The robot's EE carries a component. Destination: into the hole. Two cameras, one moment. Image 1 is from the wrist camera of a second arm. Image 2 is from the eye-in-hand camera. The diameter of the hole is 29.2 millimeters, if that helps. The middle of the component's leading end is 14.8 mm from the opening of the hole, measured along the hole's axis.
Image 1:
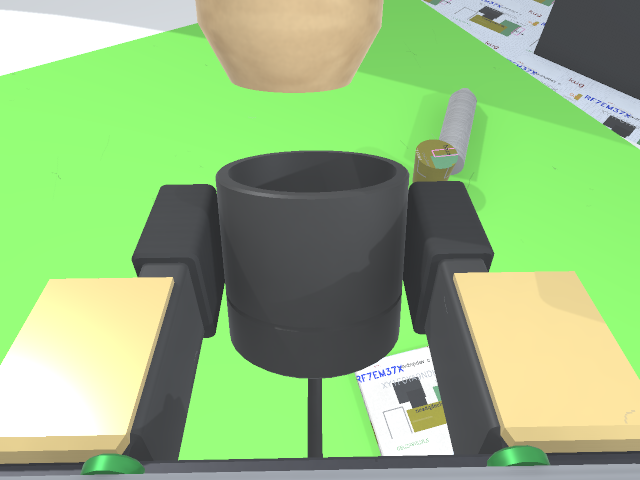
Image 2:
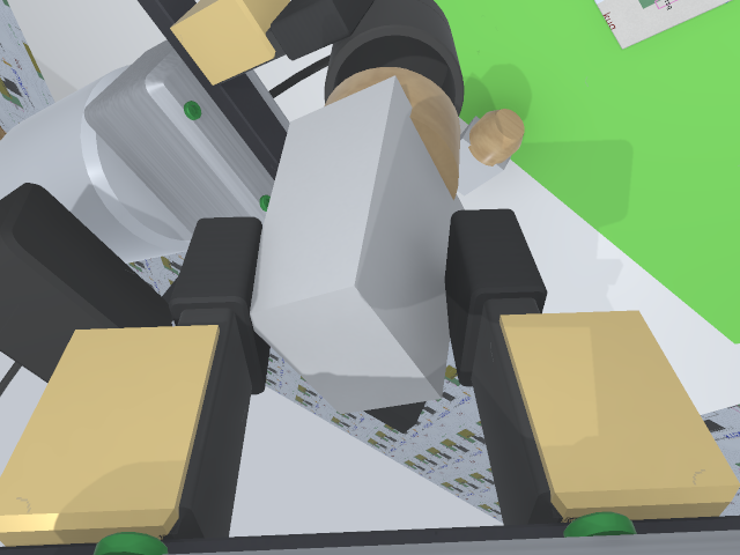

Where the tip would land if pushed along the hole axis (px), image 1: (293, 167)
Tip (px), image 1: (290, 79)
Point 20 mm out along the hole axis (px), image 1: (310, 45)
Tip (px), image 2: (394, 111)
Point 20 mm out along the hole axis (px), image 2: (394, 139)
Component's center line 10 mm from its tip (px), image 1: (290, 12)
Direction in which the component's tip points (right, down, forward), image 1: [-0.02, 0.87, 0.50]
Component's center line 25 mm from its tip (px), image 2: (380, 184)

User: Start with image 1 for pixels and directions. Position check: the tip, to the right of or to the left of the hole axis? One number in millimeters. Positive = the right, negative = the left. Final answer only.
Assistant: -3.4
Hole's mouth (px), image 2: (393, 98)

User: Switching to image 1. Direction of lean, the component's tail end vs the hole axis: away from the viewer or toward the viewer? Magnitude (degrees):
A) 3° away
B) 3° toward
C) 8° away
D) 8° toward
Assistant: D

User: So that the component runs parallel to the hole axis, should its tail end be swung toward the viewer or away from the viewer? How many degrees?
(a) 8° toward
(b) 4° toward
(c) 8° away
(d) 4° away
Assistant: c
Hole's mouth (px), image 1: (312, 168)
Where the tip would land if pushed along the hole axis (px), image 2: (393, 83)

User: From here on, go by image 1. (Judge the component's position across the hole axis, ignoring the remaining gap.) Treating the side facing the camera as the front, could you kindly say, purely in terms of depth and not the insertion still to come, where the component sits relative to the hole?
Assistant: Behind it

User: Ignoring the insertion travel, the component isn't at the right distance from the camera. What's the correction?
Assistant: Bring it closer to the camera.

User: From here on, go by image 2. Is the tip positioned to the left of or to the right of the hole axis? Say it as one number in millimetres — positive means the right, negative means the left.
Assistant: 0.0

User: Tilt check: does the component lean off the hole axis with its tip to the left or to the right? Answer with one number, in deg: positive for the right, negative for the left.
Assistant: 7
